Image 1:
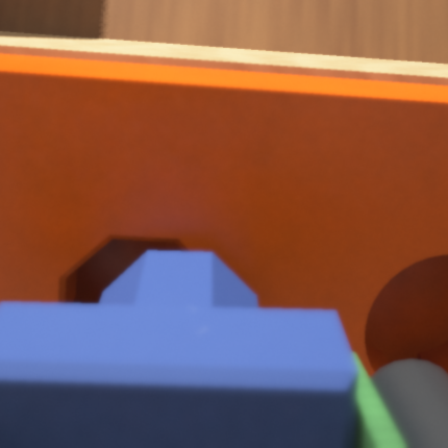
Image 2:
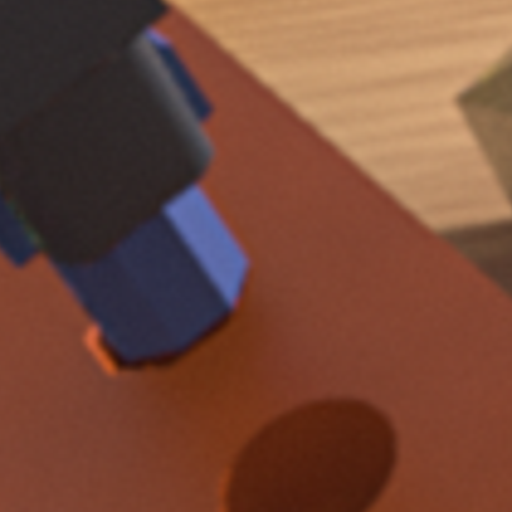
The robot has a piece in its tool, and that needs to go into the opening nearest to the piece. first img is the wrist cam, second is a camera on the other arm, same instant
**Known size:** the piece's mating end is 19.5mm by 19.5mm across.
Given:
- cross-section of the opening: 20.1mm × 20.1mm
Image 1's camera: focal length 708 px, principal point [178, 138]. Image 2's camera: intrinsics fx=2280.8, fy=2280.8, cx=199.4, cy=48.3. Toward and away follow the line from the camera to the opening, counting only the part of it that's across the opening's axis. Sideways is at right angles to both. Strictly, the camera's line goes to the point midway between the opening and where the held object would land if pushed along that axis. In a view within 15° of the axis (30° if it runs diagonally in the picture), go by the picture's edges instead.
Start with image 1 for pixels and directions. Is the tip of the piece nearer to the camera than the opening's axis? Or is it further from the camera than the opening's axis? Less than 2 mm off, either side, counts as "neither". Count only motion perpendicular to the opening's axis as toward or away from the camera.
neither
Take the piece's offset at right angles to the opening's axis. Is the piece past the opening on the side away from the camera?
No
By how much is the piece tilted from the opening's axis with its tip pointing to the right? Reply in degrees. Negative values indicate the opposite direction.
4
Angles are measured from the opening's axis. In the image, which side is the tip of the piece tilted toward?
Right
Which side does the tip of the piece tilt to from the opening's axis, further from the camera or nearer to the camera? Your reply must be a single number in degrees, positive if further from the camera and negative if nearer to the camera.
-1
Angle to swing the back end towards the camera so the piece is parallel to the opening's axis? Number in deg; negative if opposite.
1
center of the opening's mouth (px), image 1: [139, 314]
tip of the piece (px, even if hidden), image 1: [179, 321]
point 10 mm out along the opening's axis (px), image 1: [136, 350]
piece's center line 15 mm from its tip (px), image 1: [173, 386]
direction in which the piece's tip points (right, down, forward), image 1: [0.05, -0.21, 0.98]
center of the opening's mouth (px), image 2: [166, 306]
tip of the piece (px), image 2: [175, 300]
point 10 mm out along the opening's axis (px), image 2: [131, 252]
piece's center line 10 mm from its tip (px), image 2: [136, 245]
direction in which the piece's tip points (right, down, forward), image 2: [0.48, 0.75, 0.46]
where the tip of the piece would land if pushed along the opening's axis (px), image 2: [188, 320]
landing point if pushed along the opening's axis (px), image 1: [178, 309]
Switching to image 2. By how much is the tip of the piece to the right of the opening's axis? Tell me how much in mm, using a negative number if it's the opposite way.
1.4
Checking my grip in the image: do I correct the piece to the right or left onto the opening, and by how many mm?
Left, 1.4 mm
